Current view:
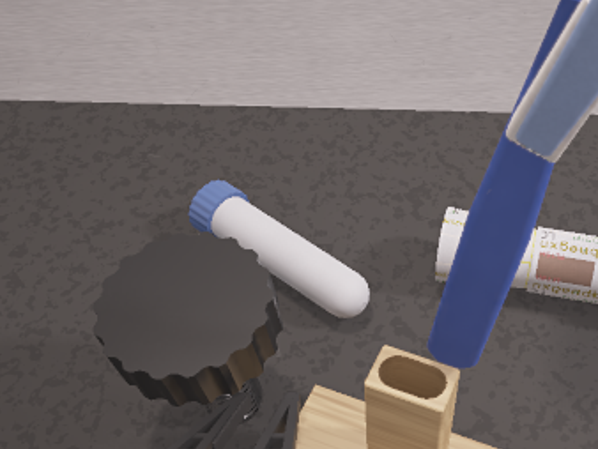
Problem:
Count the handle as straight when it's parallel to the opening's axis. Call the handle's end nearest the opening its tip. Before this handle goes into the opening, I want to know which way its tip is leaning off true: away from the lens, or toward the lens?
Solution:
Away from the lens

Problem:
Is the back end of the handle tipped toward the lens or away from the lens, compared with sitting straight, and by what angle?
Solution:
Toward the lens, 2°

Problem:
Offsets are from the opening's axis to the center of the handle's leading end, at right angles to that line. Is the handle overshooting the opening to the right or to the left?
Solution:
right

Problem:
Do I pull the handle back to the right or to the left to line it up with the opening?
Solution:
left

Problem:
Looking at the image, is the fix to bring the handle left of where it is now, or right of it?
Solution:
The fix is to bring it left.

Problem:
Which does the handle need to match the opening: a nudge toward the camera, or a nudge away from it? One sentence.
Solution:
It needs a nudge toward the camera.

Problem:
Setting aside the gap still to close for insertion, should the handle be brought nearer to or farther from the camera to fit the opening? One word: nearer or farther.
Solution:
nearer

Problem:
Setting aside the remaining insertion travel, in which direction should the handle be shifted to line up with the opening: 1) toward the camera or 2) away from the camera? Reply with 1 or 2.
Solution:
1

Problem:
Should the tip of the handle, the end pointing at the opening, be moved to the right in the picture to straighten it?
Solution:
Yes

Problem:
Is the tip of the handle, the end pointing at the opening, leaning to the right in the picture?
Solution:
No

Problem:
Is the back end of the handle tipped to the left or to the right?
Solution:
right
